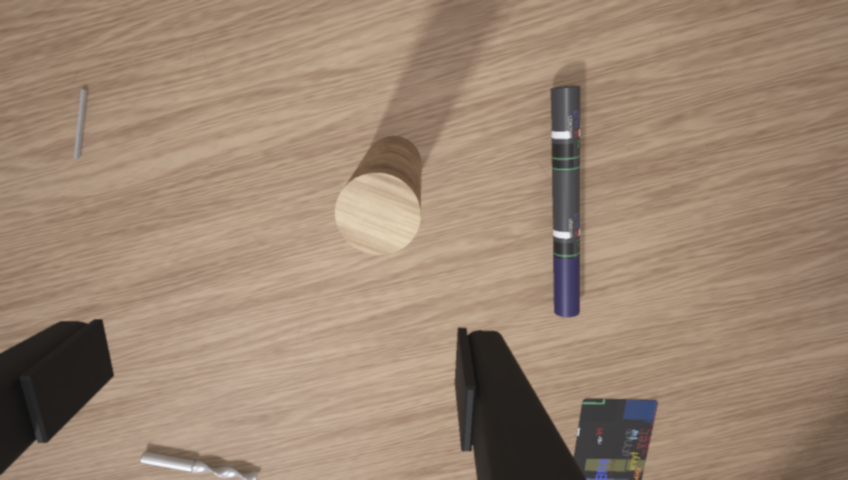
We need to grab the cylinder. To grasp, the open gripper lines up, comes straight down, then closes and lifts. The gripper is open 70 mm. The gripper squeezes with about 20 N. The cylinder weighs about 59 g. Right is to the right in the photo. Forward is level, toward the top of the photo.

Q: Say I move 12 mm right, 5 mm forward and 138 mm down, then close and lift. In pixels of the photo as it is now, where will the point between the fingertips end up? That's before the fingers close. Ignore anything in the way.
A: (387, 179)

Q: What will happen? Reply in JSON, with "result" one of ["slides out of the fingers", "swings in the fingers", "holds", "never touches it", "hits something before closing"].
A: {"result": "holds"}

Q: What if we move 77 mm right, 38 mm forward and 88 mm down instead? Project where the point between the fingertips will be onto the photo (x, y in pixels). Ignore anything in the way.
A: (563, 116)

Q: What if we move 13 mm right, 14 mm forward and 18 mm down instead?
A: (354, 254)

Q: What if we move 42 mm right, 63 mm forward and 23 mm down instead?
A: (489, 20)
